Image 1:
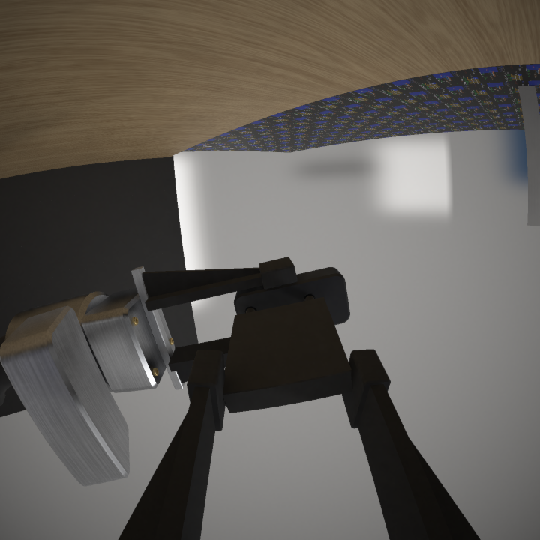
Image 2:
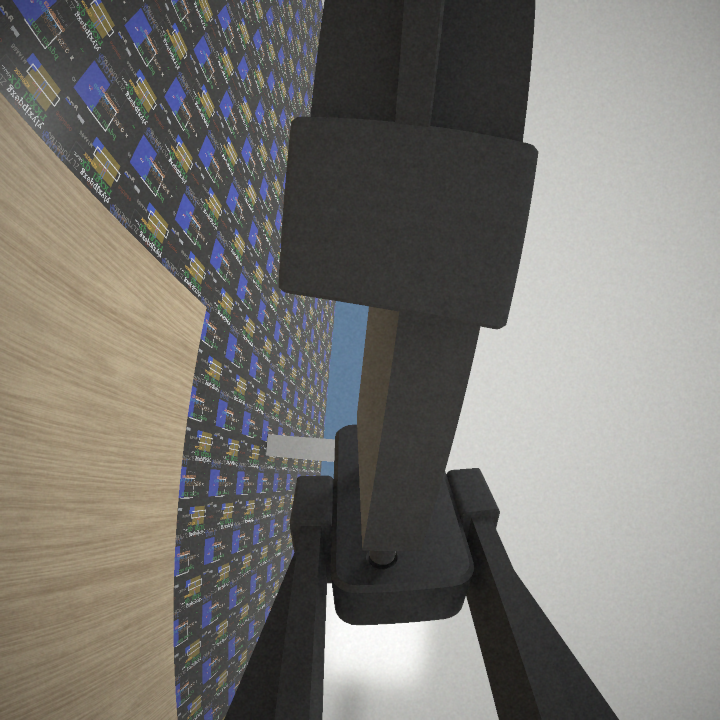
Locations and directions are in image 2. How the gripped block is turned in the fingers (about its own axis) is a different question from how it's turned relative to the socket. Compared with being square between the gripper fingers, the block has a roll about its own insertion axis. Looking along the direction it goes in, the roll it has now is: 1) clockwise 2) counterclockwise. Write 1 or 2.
2

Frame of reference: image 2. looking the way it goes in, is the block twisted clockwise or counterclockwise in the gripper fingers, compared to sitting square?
counterclockwise

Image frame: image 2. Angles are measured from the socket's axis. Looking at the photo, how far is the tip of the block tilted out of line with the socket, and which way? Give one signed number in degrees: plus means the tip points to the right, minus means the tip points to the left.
-7°

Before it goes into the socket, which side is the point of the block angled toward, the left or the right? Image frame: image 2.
It's angled toward the left.
